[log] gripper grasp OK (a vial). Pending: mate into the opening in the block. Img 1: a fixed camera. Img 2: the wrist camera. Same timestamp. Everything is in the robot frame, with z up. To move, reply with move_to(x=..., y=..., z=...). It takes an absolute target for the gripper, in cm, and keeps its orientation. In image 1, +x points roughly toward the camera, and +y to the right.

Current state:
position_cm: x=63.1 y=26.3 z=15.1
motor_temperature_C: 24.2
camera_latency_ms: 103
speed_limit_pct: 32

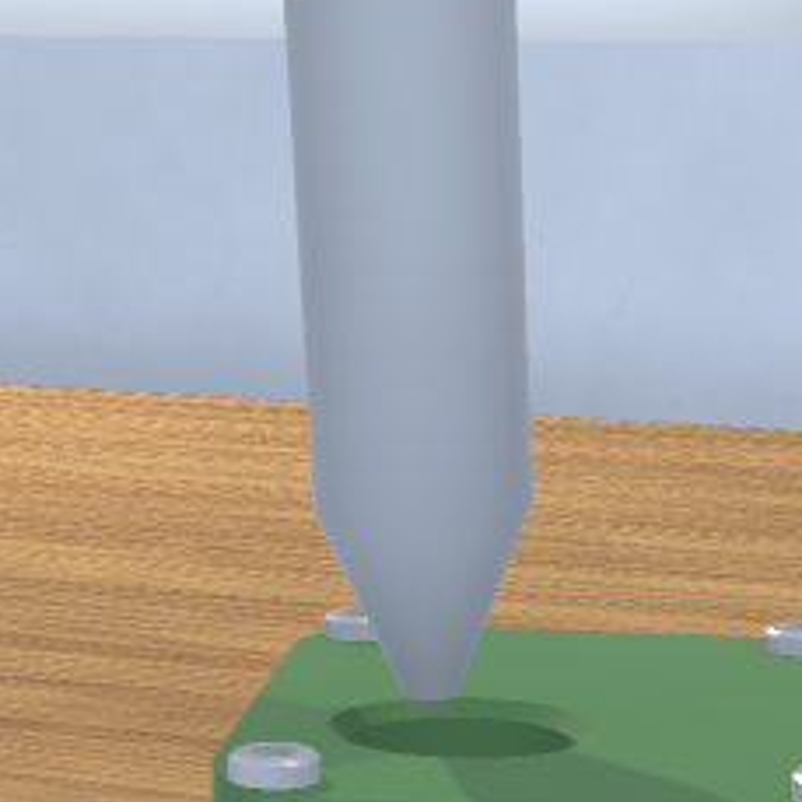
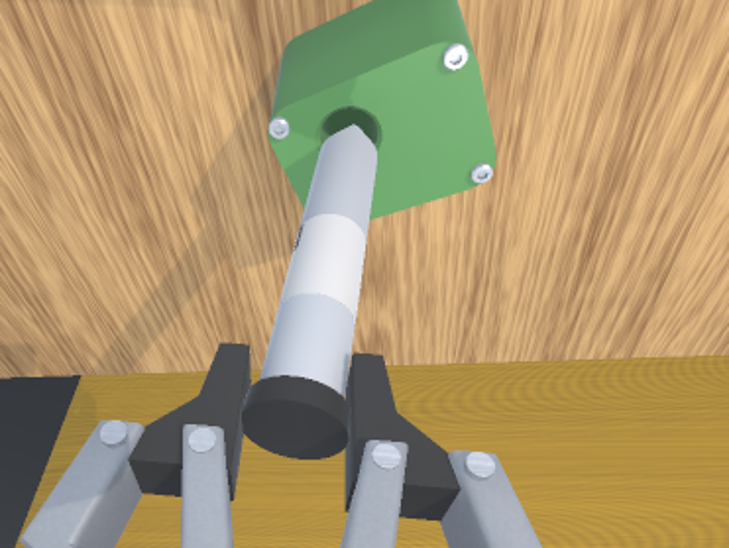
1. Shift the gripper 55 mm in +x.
move_to(x=68.6, y=26.3, z=15.1)
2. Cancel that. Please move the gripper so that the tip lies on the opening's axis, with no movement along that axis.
move_to(x=63.4, y=26.5, z=15.1)
